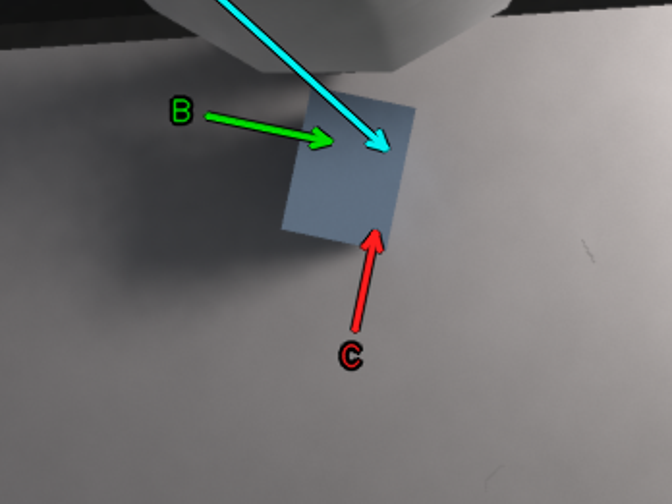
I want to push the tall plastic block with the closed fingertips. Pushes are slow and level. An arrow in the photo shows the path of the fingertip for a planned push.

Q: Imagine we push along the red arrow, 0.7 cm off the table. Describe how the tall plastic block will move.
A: It slides, and turns counterclockwise by about 15° (seen from above).
